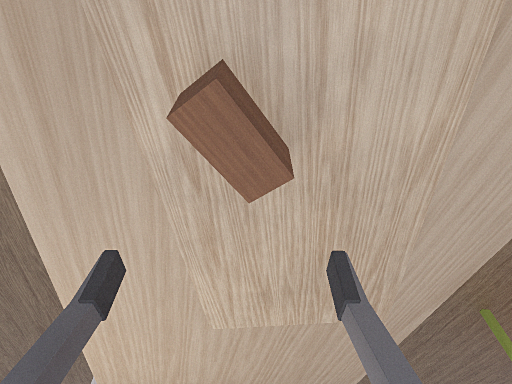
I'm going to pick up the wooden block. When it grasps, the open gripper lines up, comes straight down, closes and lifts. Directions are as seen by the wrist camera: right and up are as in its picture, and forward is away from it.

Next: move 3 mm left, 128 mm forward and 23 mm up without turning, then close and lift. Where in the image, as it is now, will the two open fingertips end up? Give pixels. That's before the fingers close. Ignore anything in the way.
(189, 197) and (287, 198)

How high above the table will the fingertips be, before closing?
15 mm

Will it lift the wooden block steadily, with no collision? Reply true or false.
false

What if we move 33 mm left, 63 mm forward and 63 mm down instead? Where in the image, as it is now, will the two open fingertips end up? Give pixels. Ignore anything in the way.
(117, 337) and (250, 336)

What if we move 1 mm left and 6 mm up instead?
(120, 246) and (325, 246)

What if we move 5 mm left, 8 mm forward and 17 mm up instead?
(120, 215) and (312, 216)

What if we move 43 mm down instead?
(123, 366) and (328, 365)
